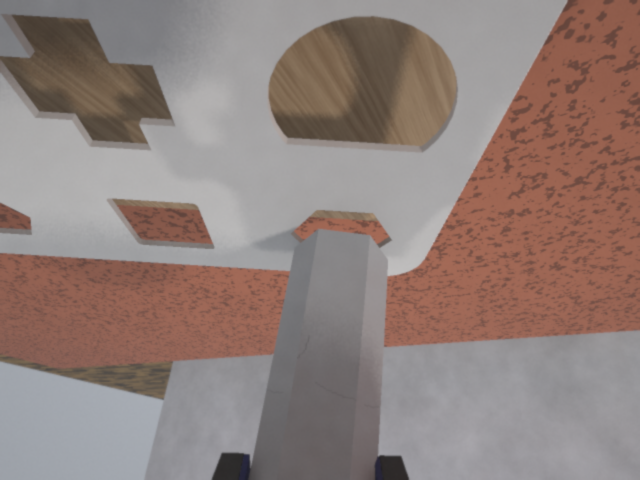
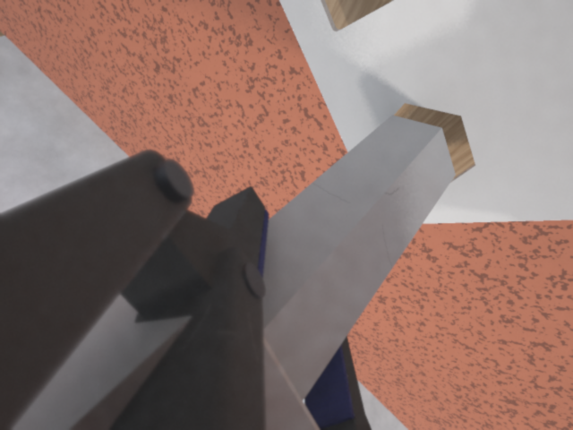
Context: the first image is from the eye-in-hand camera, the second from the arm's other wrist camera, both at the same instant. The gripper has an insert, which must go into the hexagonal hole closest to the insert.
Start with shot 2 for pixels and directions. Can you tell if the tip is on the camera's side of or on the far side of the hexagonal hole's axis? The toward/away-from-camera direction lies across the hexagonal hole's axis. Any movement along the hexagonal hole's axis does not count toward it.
Far side

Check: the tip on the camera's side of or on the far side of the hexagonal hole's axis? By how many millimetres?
3 mm to the far side

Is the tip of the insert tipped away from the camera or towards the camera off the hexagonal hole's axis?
Away

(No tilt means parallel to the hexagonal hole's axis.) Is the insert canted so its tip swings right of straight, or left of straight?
Right
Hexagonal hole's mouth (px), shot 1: (341, 237)
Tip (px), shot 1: (341, 253)
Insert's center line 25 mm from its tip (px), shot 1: (332, 324)
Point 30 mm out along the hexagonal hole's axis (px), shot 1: (338, 323)
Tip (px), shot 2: (407, 159)
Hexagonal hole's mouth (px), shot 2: (421, 150)
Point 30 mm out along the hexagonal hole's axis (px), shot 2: (385, 201)
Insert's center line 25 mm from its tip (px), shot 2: (373, 196)
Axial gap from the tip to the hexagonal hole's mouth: 4 mm
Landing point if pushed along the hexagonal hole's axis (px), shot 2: (411, 152)
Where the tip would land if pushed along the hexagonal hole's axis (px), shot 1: (341, 242)

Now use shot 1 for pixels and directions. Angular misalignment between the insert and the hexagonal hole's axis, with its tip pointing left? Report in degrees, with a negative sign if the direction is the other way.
-5

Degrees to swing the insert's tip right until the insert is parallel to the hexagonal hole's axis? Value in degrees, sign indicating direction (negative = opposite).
-5
